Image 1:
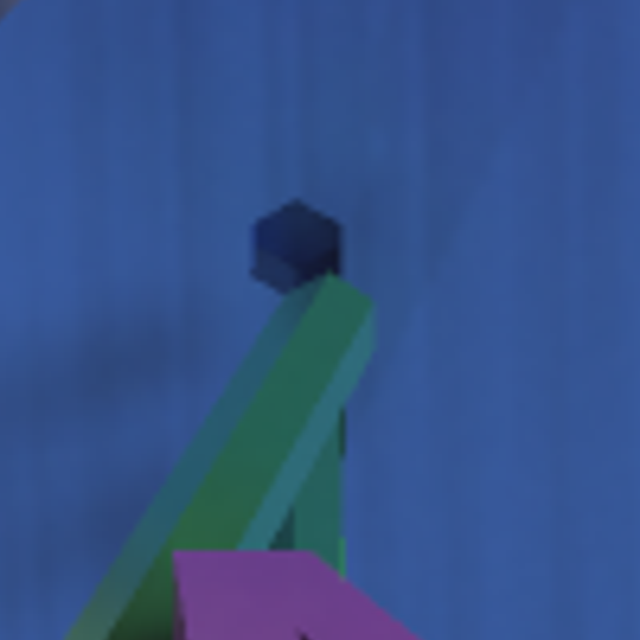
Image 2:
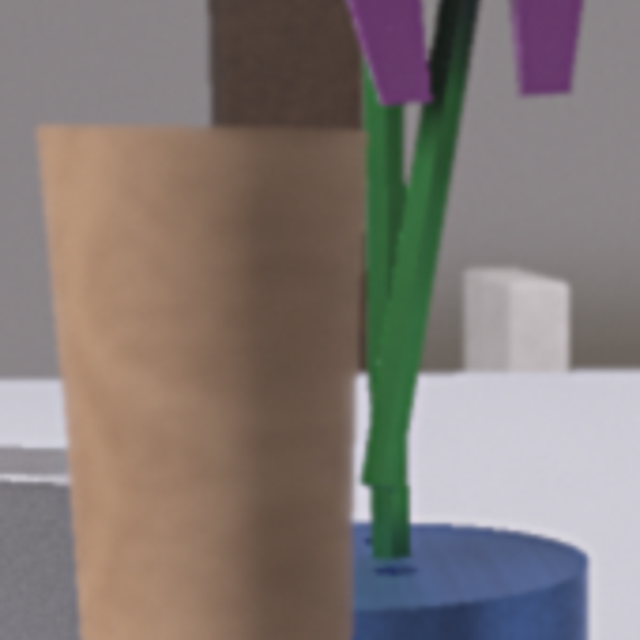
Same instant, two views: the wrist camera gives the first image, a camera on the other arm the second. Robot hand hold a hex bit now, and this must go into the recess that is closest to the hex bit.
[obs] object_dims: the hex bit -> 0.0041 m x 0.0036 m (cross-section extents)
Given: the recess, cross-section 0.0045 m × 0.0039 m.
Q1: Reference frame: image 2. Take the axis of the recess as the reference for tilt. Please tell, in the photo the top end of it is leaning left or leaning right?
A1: right

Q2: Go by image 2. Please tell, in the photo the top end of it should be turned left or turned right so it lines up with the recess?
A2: left

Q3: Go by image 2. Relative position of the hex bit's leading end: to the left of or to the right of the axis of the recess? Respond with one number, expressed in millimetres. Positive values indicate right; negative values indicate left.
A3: -1.5

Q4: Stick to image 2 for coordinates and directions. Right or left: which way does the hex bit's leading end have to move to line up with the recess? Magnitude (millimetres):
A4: 1.5 mm right

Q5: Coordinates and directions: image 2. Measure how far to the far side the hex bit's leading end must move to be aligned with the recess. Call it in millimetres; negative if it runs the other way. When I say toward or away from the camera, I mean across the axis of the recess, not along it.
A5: -0.6

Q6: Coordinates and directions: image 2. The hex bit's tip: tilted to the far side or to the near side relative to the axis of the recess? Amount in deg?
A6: 1 degree to the near side

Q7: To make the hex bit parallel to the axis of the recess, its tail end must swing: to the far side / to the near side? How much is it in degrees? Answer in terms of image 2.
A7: 1 degree to the near side
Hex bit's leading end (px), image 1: [330, 320]
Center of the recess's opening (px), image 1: [296, 250]
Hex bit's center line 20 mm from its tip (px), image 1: [229, 493]
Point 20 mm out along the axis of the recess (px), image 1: [291, 402]
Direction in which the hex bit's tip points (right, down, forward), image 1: [0.25, -0.21, 0.94]
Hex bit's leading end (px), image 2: [379, 487]
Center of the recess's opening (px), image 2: [396, 570]
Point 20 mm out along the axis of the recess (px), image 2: [393, 351]
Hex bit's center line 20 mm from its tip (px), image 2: [415, 268]
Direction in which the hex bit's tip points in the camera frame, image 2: [-0.18, 0.98, 0.10]
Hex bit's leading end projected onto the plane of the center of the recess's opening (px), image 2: [380, 569]
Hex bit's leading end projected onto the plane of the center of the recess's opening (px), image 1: [330, 266]

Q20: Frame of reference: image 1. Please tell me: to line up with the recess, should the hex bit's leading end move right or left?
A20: Left

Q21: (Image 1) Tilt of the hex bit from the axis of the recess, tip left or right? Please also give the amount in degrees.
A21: 10 degrees right

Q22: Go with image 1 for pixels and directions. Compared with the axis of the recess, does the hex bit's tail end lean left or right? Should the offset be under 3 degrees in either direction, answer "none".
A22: Left
